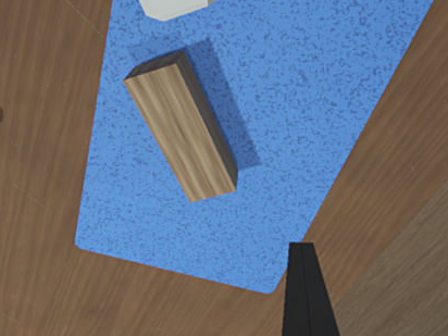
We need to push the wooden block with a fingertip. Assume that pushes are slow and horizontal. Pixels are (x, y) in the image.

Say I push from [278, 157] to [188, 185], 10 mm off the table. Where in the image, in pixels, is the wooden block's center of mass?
[187, 131]

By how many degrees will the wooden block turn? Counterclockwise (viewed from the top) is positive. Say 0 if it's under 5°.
-36
